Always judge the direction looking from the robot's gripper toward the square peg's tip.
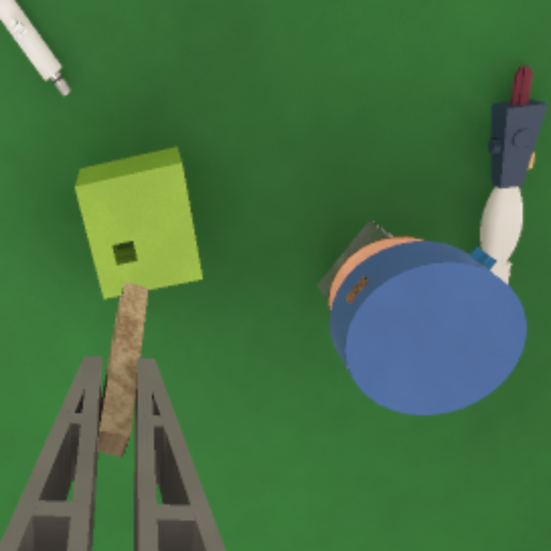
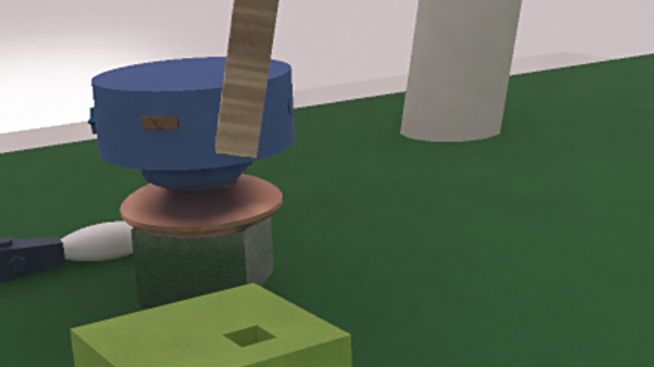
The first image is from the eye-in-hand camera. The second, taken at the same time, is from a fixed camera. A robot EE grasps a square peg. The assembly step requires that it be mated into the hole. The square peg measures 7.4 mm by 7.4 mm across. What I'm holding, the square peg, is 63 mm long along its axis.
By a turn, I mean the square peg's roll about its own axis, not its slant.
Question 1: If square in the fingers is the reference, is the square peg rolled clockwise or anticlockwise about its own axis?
Clockwise

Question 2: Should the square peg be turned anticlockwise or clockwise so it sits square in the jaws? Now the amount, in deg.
Anticlockwise, 13°
